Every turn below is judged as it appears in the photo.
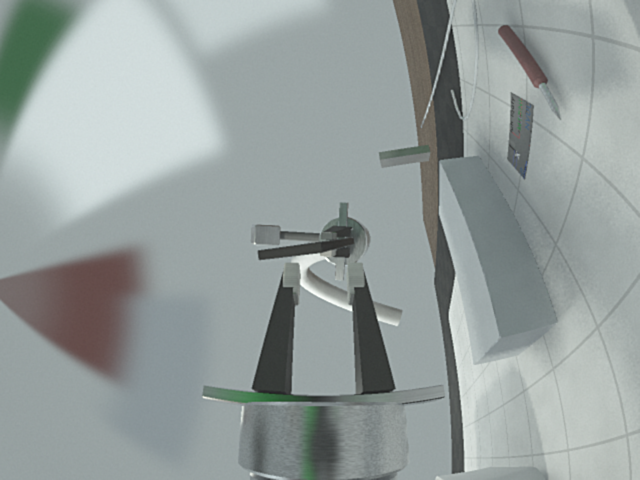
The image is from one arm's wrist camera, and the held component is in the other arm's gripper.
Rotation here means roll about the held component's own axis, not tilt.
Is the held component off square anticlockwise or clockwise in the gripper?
Anticlockwise
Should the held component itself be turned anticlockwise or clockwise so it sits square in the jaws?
Clockwise
